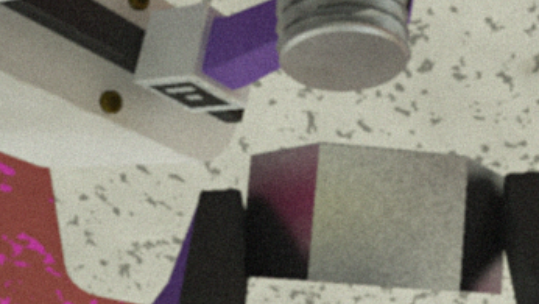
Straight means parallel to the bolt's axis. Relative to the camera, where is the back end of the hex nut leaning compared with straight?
Away from the camera
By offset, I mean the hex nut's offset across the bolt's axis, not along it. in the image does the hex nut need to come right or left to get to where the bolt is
left
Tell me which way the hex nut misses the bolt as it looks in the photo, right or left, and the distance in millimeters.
Right, 5 millimeters
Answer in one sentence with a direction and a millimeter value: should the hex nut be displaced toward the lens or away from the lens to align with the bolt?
It should be displaced 2 mm toward the lens.
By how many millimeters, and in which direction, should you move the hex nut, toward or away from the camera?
2 mm toward the camera
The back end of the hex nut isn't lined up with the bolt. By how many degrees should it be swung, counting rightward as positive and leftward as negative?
+8°
